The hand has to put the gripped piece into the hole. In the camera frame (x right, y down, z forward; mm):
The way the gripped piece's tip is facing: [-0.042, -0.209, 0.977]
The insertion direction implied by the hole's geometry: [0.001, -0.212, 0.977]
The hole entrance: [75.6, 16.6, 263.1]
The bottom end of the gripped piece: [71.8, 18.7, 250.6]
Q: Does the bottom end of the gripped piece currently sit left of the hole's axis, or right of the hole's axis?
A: left

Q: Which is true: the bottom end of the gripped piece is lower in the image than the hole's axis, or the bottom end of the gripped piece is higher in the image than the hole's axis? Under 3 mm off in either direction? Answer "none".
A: none

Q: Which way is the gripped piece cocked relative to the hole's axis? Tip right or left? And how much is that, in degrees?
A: left, 2°
